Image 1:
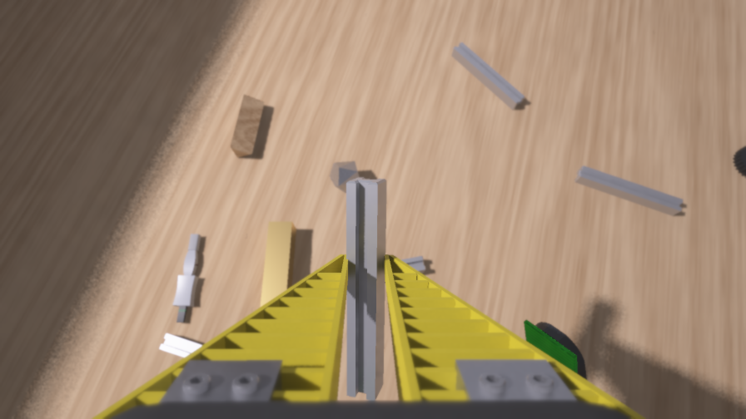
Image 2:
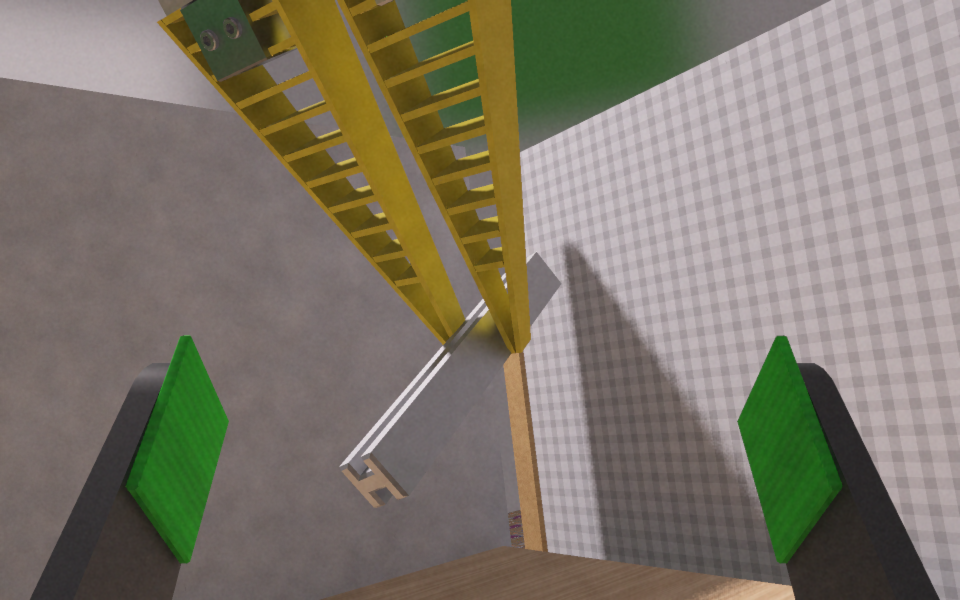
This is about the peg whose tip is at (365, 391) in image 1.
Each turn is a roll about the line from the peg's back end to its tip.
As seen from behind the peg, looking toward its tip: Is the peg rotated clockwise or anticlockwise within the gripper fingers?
Clockwise
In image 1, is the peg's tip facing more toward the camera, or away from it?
Away
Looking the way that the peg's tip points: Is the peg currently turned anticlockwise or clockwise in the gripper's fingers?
Clockwise
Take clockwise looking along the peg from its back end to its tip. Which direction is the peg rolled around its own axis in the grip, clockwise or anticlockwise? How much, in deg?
19° clockwise
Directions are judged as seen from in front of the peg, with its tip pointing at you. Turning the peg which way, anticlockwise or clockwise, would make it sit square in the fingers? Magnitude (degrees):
19° clockwise
